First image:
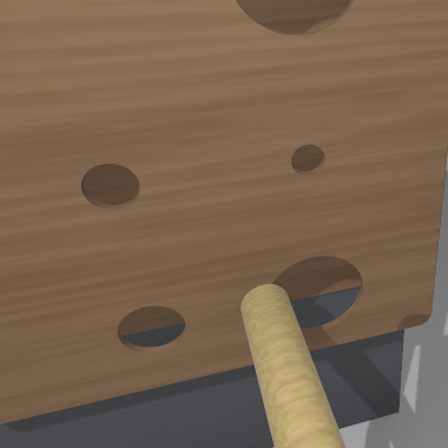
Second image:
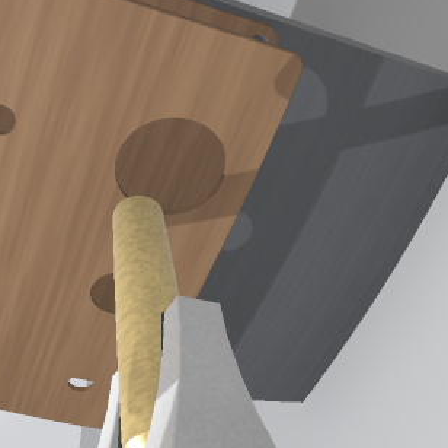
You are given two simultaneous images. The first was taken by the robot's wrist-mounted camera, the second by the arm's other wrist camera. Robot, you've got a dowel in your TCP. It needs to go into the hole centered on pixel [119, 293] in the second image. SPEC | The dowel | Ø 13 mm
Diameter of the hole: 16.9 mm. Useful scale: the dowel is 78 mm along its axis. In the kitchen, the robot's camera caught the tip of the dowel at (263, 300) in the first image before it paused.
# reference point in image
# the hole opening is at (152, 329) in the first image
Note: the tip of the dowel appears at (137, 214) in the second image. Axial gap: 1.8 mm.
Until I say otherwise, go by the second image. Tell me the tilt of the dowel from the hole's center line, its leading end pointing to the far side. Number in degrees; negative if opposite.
5
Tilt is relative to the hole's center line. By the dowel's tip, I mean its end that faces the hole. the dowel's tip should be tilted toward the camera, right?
yes
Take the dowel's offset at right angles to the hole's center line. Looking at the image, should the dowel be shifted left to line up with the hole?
Yes
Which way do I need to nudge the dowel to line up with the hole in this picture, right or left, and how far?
Left, 6.5 mm
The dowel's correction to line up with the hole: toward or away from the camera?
Away
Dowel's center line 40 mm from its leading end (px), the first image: (303, 426)
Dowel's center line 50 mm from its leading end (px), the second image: (152, 342)
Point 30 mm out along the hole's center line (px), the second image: (124, 371)
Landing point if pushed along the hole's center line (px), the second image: (137, 211)
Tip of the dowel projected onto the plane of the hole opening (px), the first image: (262, 295)
